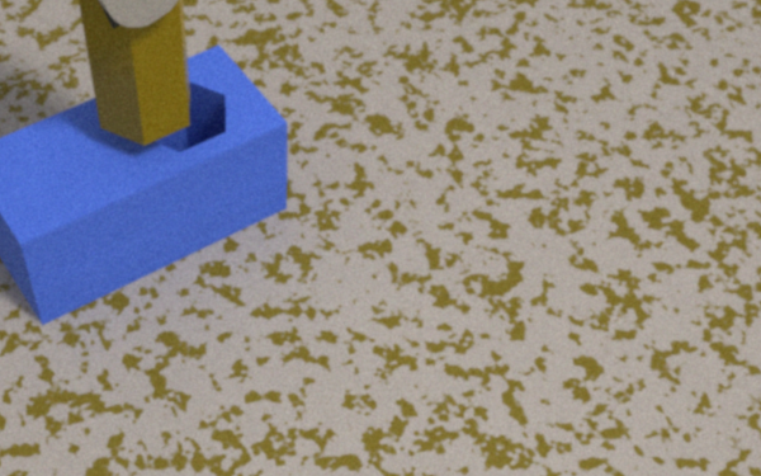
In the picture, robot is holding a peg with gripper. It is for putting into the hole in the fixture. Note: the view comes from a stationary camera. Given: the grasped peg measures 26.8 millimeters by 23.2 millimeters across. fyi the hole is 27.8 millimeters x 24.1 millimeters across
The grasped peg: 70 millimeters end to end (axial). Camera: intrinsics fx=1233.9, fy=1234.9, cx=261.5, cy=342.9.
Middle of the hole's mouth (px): (181, 114)
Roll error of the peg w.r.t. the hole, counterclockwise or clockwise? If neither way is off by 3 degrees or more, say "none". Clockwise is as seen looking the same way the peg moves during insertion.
none
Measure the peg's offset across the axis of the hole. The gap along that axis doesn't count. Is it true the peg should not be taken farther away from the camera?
No
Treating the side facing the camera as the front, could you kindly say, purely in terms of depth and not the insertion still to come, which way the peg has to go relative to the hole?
Toward the back
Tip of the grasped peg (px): (145, 108)
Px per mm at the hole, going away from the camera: 2.7
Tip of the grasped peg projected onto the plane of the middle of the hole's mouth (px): (148, 129)
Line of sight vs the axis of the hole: 45.3 degrees
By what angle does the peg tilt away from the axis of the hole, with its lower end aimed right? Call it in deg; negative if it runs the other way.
0.0
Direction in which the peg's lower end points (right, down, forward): [0.01, 0.57, 0.82]
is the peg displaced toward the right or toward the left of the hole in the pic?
toward the left
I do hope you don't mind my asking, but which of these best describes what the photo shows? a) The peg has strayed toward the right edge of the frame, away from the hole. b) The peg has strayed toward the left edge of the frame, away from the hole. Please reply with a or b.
b
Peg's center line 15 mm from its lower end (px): (140, 65)
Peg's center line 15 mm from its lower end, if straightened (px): (140, 65)
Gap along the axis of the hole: 7.8 mm
